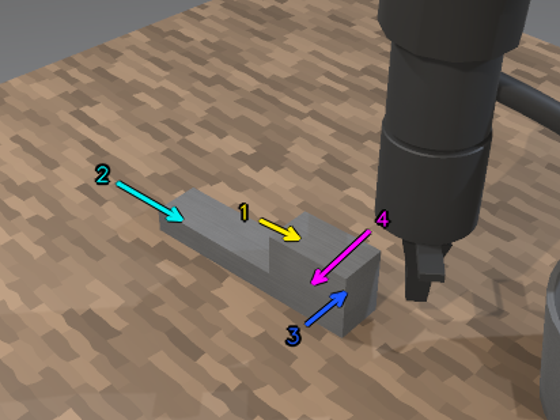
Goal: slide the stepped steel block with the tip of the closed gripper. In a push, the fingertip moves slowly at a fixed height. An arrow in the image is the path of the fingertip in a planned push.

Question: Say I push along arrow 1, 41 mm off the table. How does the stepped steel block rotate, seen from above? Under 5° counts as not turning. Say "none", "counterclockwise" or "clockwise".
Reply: none
